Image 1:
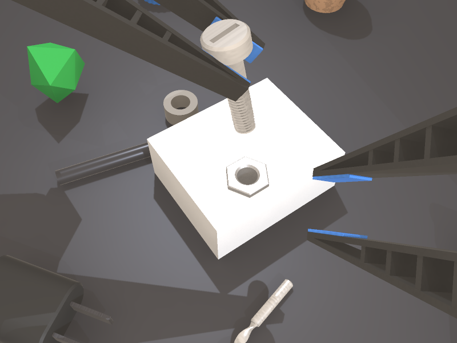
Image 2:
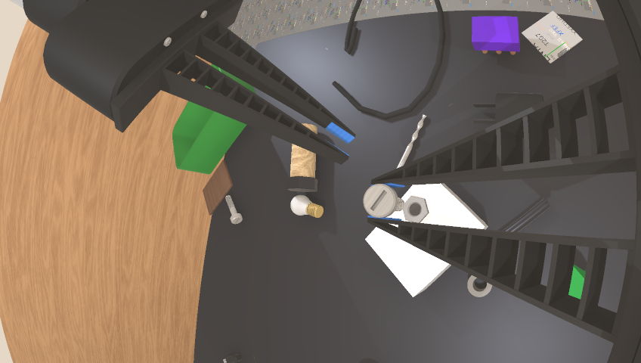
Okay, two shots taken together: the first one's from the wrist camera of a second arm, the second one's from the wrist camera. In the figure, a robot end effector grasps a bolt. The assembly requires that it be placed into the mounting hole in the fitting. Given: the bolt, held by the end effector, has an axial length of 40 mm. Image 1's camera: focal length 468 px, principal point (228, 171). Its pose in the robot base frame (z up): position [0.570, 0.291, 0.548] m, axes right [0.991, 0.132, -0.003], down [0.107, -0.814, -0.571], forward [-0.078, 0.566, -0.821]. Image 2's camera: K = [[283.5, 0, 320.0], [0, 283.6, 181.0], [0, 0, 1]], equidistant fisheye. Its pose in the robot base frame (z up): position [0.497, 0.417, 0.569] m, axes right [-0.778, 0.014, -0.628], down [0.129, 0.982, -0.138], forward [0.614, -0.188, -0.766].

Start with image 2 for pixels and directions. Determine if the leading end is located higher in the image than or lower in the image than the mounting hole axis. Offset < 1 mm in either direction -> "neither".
higher
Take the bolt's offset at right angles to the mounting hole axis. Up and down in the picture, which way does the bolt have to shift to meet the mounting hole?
Down
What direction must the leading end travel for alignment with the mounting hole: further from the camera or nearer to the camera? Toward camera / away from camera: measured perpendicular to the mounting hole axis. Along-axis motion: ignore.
further
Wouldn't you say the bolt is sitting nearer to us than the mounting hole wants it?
Yes
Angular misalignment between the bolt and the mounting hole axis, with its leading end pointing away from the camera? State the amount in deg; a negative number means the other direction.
11
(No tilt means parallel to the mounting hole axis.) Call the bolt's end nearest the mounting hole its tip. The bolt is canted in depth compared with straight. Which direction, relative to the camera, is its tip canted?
Away from the camera
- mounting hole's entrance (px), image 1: (247, 174)
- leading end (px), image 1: (245, 126)
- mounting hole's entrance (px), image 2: (414, 209)
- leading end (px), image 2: (398, 204)
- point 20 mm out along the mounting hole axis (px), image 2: (403, 207)
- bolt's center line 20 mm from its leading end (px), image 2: (389, 202)
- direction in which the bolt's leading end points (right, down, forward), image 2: [0.47, 0.12, 0.87]
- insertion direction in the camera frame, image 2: [0.63, 0.14, 0.77]
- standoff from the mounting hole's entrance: 32 mm
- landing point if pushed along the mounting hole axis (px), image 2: (416, 207)
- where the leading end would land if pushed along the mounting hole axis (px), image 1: (243, 176)
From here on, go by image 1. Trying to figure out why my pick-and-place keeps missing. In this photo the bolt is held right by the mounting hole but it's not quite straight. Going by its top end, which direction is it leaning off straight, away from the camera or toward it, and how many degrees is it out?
Away from the camera, 3°
